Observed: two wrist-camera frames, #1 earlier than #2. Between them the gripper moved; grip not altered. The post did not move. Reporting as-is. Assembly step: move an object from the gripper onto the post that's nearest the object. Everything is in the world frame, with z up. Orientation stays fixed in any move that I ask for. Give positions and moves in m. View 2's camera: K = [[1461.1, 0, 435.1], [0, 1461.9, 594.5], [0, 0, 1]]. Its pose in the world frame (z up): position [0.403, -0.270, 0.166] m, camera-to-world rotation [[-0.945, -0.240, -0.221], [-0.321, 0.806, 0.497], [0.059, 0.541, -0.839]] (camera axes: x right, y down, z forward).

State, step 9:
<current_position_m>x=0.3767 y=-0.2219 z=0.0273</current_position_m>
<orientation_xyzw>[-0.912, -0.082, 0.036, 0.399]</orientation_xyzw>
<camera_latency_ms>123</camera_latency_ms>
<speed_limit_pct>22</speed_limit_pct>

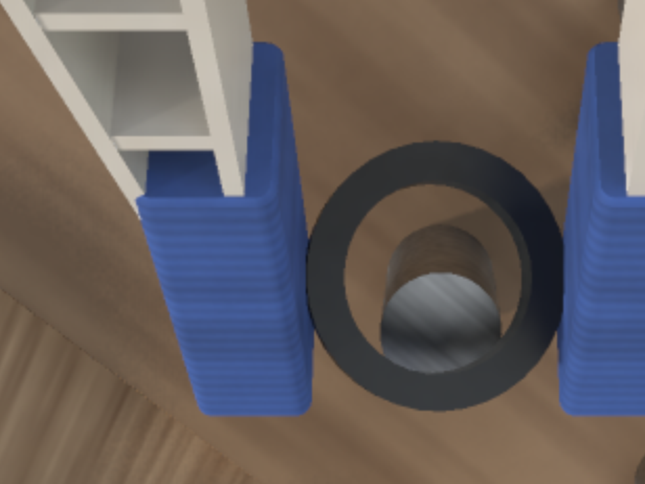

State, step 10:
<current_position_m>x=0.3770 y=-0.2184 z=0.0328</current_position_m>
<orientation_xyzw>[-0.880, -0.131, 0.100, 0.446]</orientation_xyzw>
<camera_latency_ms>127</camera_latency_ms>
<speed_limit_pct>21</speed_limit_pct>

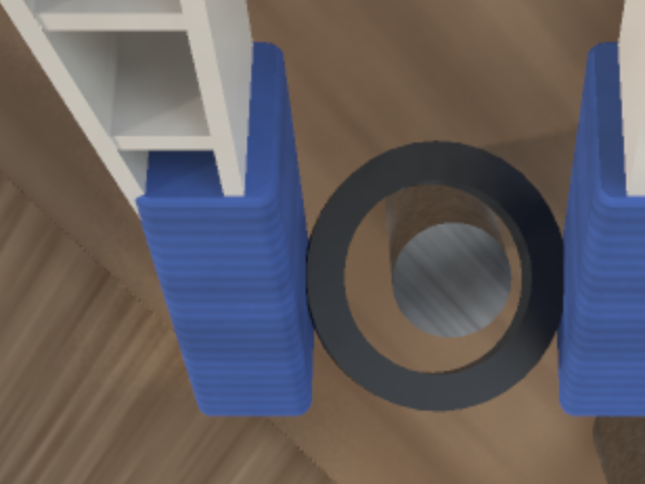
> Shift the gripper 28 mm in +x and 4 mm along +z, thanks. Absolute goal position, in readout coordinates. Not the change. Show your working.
Now at x=0.3770 y=-0.2184 z=0.0328
Move by x=0.0280 y=0.0000 z=0.0040
x: 0.3770 + 0.0280 = 0.4050
y: -0.2184 + 0.0000 = -0.2184
z: 0.0328 + 0.0040 = 0.0368
So: x=0.4050 y=-0.2184 z=0.0368
